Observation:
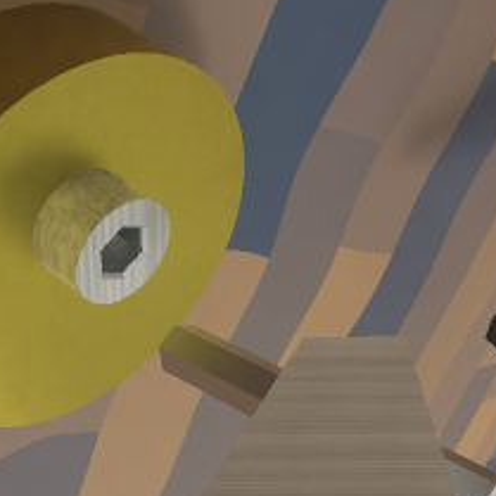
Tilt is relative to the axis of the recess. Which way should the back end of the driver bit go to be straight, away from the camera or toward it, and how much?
Away from the camera, 12 degrees.

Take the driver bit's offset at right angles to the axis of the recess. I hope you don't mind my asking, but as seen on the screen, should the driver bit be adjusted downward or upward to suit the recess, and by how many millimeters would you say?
Upward, 4.8 mm

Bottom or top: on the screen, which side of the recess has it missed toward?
bottom

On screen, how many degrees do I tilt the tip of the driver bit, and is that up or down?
7°, up

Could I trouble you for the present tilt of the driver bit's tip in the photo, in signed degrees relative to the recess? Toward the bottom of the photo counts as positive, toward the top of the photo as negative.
+7°

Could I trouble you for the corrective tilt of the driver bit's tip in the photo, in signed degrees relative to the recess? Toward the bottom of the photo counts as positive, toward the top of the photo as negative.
-7°
